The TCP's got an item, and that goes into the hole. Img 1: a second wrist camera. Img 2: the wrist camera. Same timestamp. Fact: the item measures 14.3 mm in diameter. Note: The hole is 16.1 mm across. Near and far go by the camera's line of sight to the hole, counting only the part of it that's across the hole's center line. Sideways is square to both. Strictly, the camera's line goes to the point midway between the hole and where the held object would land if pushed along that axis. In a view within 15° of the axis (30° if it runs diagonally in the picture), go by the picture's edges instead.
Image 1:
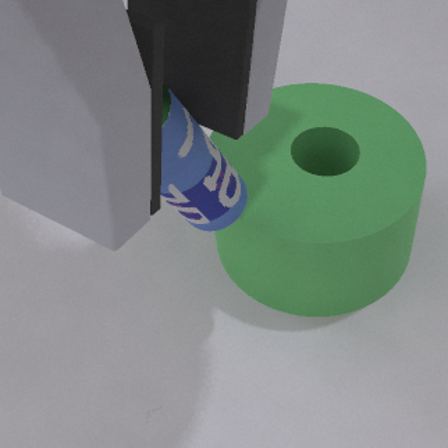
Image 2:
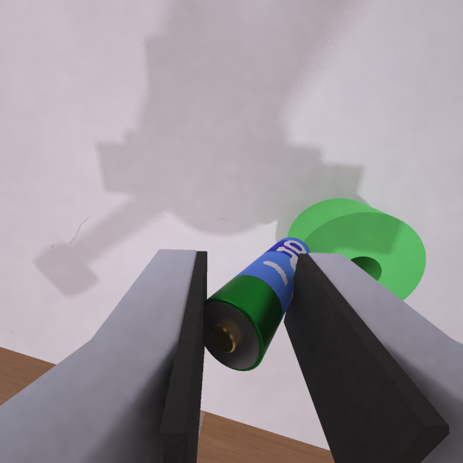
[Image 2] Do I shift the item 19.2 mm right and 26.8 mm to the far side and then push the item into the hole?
Not yet. Tilt the item's rear end 13.4° right and 17.4° to the far side, pivoting on its tip. Then make that move, and guide it straight in.
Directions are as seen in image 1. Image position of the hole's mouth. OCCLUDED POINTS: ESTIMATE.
(325, 150)
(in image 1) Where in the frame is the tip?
(215, 199)
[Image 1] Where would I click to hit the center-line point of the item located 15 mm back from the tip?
(187, 169)
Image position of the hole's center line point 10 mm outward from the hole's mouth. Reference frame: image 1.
(325, 120)
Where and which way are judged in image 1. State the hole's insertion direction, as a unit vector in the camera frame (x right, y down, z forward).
[0.17, 0.43, 0.89]
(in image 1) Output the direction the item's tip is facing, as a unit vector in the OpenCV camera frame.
[0.43, 0.16, 0.89]
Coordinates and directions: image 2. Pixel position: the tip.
(291, 254)
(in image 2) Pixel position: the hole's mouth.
(360, 273)
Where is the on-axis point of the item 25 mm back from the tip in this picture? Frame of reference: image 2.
(270, 280)
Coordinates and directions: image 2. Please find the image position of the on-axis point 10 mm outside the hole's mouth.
(372, 287)
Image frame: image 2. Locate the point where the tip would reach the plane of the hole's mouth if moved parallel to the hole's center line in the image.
(288, 245)
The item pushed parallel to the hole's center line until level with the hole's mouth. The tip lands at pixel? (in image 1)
(218, 227)
